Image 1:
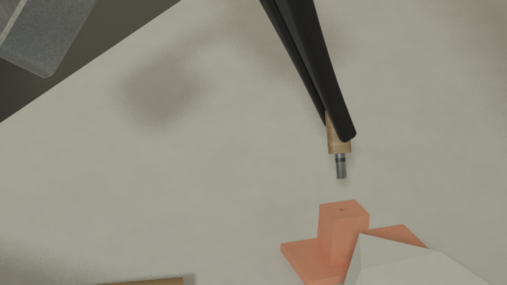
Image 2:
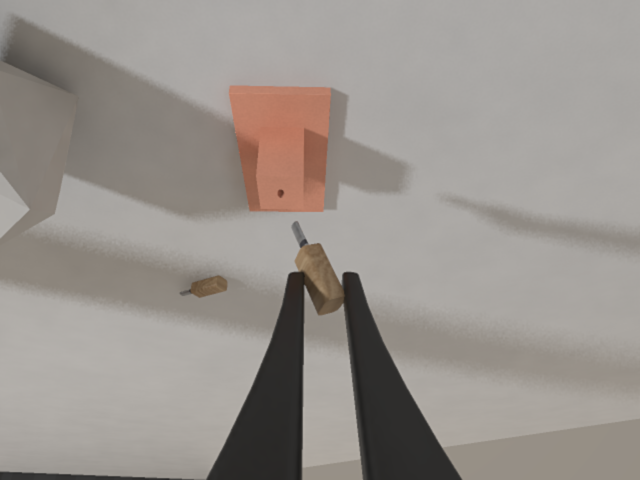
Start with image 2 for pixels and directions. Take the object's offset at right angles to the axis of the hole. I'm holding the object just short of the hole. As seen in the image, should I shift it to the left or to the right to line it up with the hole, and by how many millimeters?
To the left, 5.2 mm

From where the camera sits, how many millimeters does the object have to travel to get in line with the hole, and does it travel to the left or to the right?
5.2 mm, to the left

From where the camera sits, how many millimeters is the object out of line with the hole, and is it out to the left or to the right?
5.2 mm, to the right

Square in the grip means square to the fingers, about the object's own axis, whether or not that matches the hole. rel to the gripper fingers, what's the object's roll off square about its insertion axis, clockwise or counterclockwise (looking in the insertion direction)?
clockwise

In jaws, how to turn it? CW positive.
-17.4°

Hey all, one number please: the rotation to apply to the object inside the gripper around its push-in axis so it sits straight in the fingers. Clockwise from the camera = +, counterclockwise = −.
-17.4°

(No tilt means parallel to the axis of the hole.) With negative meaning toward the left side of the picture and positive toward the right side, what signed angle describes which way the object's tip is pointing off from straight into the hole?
-22.3°

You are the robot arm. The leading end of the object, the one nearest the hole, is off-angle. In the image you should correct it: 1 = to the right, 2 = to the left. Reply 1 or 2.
1

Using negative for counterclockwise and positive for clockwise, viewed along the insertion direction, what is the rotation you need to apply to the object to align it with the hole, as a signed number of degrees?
-17.1°

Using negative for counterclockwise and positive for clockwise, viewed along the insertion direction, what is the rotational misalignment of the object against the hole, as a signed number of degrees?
+17.1°

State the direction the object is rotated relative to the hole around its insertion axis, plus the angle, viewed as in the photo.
clockwise, 17.1°
